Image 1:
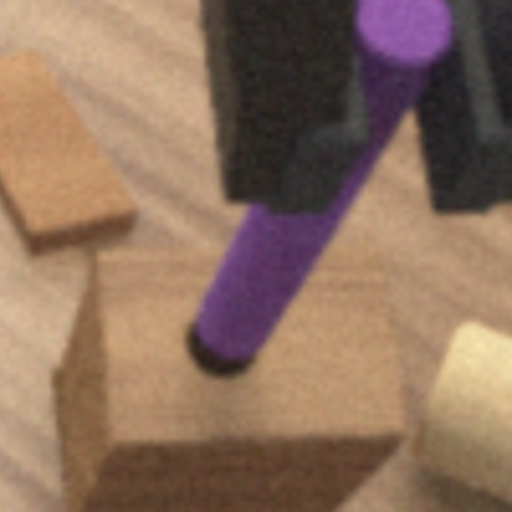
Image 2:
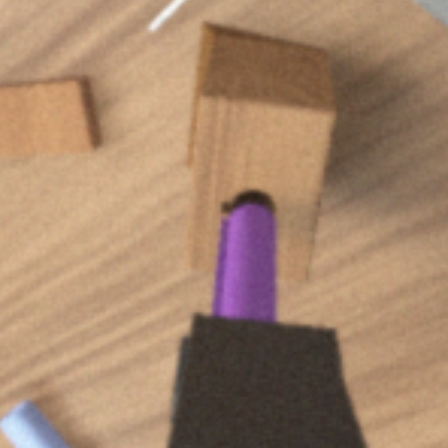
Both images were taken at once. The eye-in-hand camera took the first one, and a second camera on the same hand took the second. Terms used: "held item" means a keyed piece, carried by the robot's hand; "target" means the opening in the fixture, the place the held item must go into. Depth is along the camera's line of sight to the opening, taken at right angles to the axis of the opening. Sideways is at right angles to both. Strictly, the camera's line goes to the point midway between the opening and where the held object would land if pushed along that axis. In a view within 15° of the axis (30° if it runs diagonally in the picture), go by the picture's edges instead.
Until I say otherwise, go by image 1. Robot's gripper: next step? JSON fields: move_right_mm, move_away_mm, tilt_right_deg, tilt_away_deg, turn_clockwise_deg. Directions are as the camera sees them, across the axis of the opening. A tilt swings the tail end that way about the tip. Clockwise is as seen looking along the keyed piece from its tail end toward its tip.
{"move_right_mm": 0.0, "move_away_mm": 0.0, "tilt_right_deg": 0, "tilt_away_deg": 0, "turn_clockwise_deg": 0}
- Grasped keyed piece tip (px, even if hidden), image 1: x=233, y=323
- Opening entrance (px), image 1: x=223, y=342
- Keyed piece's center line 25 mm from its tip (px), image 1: x=276, y=247
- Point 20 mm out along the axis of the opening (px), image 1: x=254, y=285
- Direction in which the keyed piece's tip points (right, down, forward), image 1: [-0.01, 0.39, 0.92]
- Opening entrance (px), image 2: x=253, y=211
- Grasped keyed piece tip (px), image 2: x=252, y=225
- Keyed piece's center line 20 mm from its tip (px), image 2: x=250, y=270
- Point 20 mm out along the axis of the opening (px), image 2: x=251, y=254
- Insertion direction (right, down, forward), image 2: [-0.07, -0.46, 0.88]
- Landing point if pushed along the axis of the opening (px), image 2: x=253, y=211
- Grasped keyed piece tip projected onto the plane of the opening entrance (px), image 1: x=223, y=342
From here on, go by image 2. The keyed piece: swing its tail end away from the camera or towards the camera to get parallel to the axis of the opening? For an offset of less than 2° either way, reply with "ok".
ok
